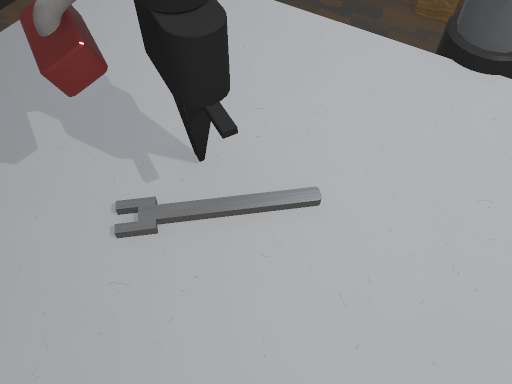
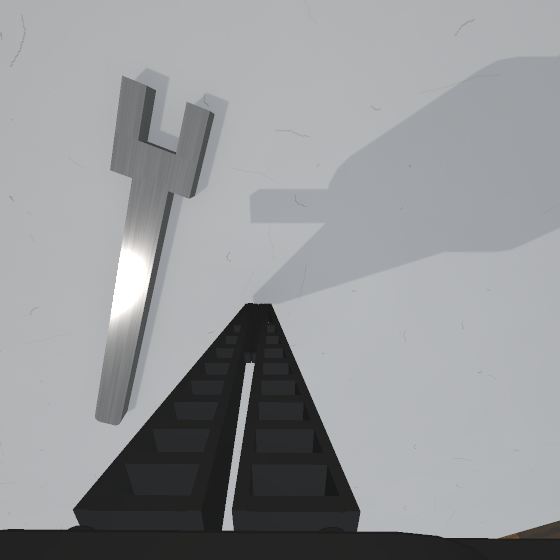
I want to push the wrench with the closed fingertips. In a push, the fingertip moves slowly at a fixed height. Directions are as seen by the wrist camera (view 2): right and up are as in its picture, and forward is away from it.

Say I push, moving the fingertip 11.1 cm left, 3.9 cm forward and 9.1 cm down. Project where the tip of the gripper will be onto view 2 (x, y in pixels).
[73, 458]

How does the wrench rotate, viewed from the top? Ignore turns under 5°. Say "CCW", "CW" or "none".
none
